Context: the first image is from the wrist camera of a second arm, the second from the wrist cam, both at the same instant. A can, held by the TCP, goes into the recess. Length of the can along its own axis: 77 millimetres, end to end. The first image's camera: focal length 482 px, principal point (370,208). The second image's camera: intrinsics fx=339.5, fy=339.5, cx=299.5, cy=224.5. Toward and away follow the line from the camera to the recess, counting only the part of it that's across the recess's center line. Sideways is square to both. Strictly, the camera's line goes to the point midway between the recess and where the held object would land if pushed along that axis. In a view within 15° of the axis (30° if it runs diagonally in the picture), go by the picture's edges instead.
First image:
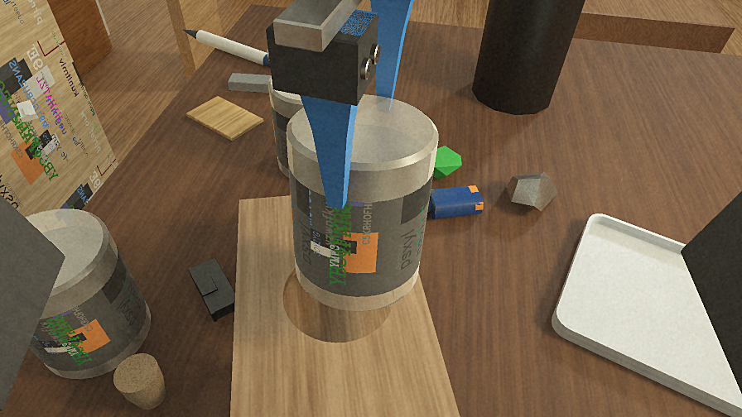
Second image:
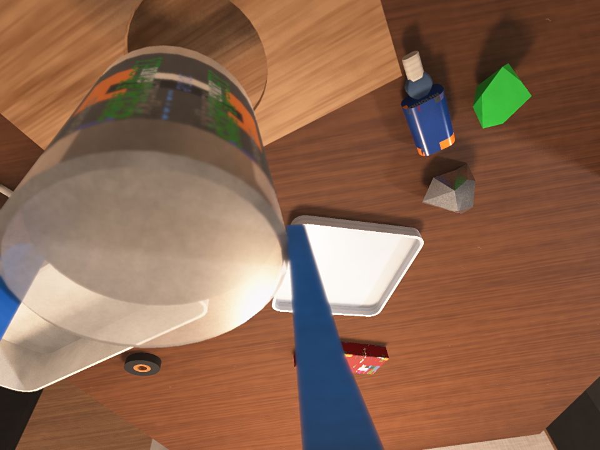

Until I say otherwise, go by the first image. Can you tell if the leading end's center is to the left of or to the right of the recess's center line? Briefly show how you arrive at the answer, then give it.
Leading end at (357,266), recess at (338,292)
Gap along the axis ≈ 33.0 mm
Pushed straight in, it lands at (356,305)
Its miss has a component of 17.3 px right
Scale that way ≈ 1.87 px/mm
Offset = 17.3 / 1.87 = 9.3 mm
So: Right

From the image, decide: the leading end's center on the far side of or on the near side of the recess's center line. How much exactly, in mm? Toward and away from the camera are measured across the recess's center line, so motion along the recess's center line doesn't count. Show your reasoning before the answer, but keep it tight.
The first image: leading end at (357,266), recess at (338,292)
The second image: leading end at (179,128), recess at (198,68)
Let g be the gap along the axis, d the offset away from the first image's camera, and s the offset to the right in the first image
s ≈ 9.3 mm
In the first image it looks 12.0 mm out along the axis: 0.57 g + 0.82 d - 0.02 s = 12.0
In the second image it looks 22.7 mm out along the axis: 0.35 g - 0.75 d + 0.57 s = 22.7
Solving: g = 32.8 mm, d = -7.9 mm
So: 7.9 mm to the near side

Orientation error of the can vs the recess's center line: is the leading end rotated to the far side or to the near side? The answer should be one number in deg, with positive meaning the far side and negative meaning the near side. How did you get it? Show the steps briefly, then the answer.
Leading end at (357,266)
50 mm back along its center line: (360,181)
If it were straight, that would be at (359,191)
The difference has a component of 10.5 px to the far side
At about 1.64 px/mm, that's 10.5 / 1.64 = 6.4 mm
Its back end leans asin(6.4 / 50) = 7° that way, so its leading end points to the near side
So: -7

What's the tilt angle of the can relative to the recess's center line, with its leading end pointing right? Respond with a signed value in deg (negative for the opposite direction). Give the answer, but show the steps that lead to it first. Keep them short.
Leading end at (357,266)
50 mm back along its center line: (360,181)
If it were straight, that would be at (359,191)
The difference has a component of 1.7 px right
At about 2.42 px/mm, that's 1.7 / 2.42 = 0.7 mm
Its back end leans asin(0.7 / 50) = 1° that way, so its leading end points left
So: -1
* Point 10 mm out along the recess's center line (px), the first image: (338,281)
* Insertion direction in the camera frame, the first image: [-0.04, 0.70, 0.71]
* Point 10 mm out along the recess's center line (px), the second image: (194,76)
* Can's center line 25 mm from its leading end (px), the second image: (175,160)
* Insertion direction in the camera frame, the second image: [-0.08, -0.67, 0.74]
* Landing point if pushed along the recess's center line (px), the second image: (193,95)
